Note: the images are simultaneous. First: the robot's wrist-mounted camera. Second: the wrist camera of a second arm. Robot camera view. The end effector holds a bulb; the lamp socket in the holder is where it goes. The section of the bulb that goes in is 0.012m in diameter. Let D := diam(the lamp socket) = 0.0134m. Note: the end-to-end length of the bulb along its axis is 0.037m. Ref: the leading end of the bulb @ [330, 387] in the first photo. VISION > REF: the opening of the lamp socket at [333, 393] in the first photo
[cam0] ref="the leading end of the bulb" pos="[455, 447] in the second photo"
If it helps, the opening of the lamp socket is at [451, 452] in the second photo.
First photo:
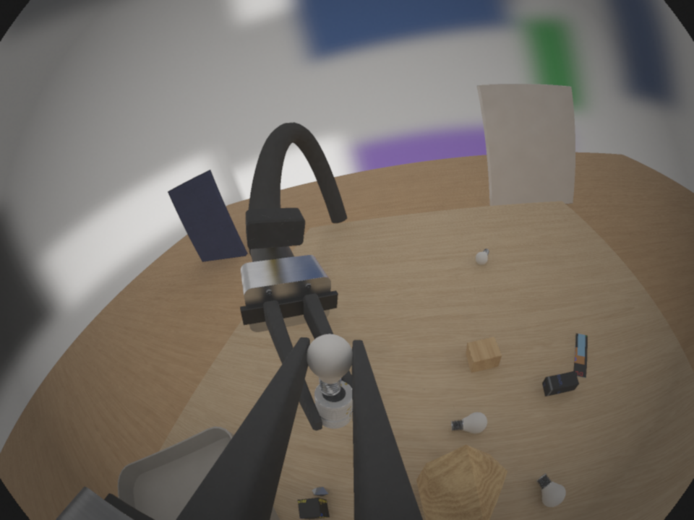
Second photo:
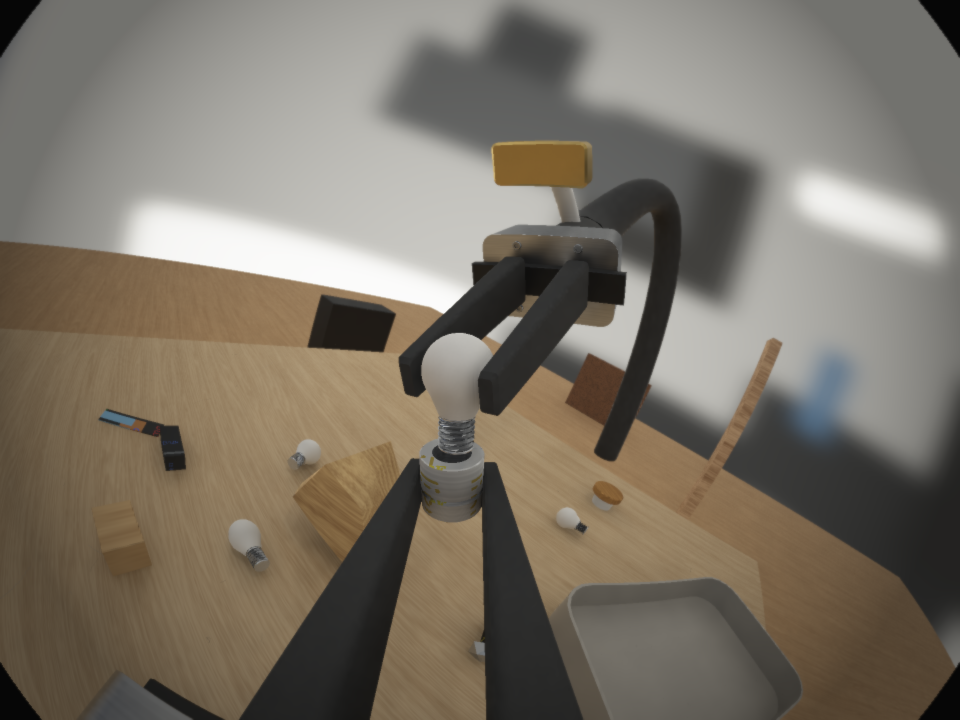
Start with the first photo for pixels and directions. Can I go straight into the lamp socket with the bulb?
No. Swing the bulb's back end 3° away from the camera, pivoting on its leading end. Move the bulb 0.002 m right and 0.001 m towards the camera. Then slide it straight in.
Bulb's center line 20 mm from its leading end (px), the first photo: [329, 364]
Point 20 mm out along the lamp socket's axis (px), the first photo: [333, 369]
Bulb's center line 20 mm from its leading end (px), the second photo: [458, 389]
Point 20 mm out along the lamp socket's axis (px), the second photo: [452, 397]
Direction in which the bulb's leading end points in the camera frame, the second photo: [-0.06, 0.97, 0.23]
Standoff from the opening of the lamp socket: 0.003 m
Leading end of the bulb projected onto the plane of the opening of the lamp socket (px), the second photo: [455, 455]
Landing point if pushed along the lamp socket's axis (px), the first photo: [330, 391]
